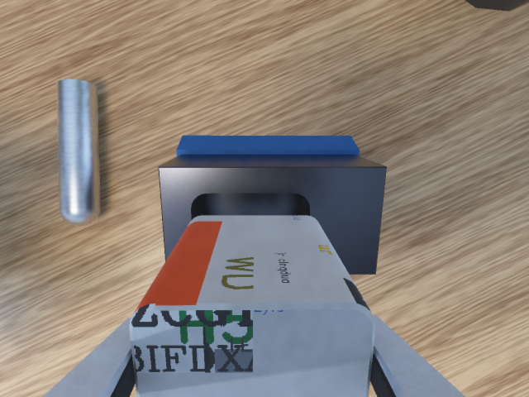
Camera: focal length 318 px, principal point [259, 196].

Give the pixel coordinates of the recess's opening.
[250, 230]
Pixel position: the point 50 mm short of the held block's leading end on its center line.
[253, 356]
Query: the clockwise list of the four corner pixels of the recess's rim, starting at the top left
[190, 193], [310, 193], [307, 264], [193, 265]
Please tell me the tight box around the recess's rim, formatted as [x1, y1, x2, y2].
[190, 193, 310, 265]
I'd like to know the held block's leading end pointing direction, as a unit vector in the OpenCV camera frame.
[-0.01, -0.24, 0.97]
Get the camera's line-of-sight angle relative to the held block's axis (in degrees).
24 degrees
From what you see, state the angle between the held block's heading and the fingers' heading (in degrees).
0 degrees
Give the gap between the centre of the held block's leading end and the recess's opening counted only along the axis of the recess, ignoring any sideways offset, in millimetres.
21 mm
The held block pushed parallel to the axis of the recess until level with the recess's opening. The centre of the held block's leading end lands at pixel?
[254, 231]
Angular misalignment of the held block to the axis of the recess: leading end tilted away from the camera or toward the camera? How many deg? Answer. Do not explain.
0 degrees
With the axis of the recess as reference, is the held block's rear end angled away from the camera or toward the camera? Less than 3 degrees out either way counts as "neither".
neither
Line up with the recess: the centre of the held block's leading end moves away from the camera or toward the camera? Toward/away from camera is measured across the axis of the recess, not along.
Toward
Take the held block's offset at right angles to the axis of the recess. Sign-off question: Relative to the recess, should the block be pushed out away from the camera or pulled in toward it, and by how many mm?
In toward the camera, 1 mm
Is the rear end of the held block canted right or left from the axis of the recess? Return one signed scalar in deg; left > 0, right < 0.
0
